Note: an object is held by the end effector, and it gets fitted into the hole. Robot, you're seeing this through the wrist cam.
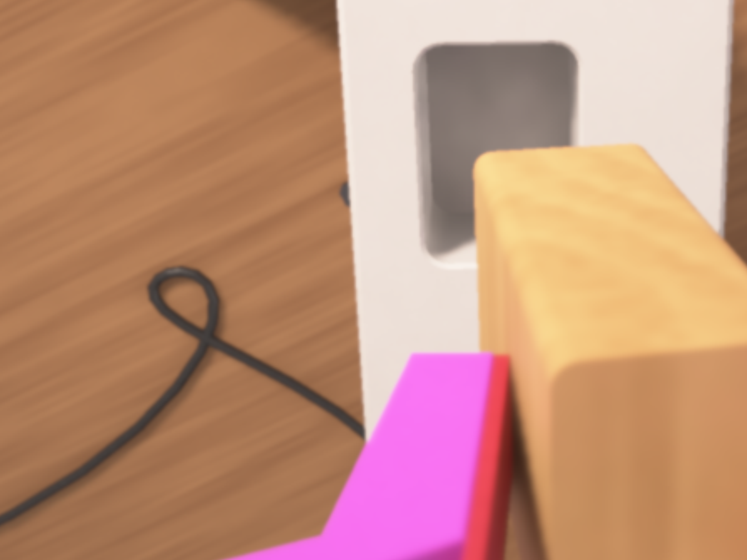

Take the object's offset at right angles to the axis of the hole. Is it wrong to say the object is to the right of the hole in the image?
No
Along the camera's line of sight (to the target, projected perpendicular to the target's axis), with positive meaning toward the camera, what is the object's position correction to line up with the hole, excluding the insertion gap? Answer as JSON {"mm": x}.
{"mm": 2}
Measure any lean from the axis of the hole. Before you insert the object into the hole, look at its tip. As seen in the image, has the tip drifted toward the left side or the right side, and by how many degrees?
The left side, 7 degrees
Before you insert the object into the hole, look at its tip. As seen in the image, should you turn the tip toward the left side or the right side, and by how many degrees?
The right side, 7 degrees
